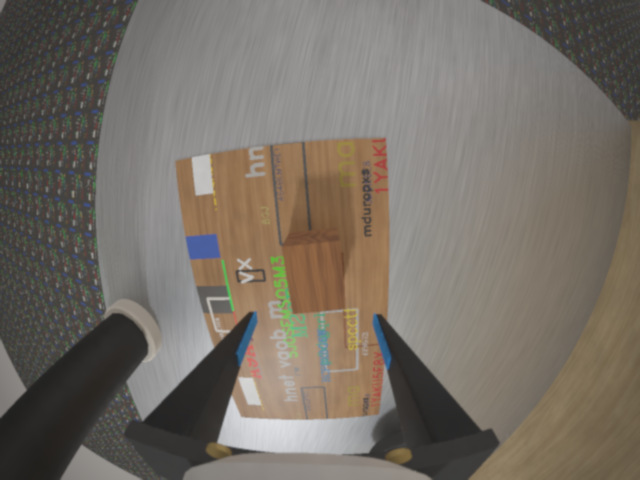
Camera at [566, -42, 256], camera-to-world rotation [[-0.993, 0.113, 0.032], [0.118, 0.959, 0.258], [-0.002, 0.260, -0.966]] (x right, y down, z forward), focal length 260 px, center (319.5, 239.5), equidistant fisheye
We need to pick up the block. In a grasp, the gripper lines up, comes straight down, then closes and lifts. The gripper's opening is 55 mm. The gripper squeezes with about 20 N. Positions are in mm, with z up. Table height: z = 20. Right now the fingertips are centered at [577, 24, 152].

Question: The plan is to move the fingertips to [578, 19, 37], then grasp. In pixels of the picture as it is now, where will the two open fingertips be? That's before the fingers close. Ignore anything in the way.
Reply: [283, 242] and [346, 243]

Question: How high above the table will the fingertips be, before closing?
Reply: 17 mm

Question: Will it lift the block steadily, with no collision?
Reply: Yes.
